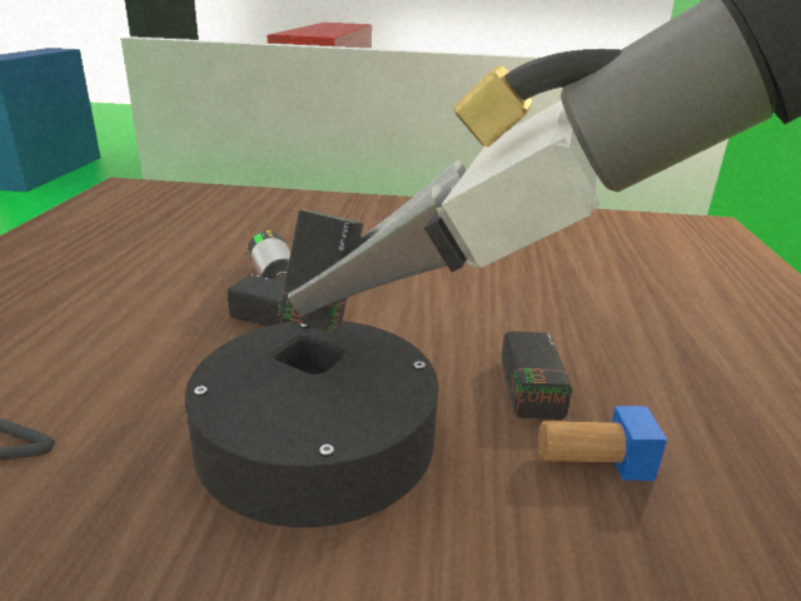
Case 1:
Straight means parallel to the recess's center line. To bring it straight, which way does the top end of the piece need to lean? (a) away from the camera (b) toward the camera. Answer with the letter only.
b
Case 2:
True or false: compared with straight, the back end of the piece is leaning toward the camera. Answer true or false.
false
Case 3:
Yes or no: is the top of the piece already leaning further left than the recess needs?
no
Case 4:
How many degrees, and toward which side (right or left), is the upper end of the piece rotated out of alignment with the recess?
13° to the right
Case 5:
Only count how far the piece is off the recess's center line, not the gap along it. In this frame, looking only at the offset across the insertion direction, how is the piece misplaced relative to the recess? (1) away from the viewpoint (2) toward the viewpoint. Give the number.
1
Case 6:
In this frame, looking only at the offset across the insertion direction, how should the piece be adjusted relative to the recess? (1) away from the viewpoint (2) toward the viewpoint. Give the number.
2
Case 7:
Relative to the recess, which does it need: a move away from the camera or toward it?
toward
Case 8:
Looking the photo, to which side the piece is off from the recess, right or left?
Right
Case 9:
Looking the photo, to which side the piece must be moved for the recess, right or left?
Left
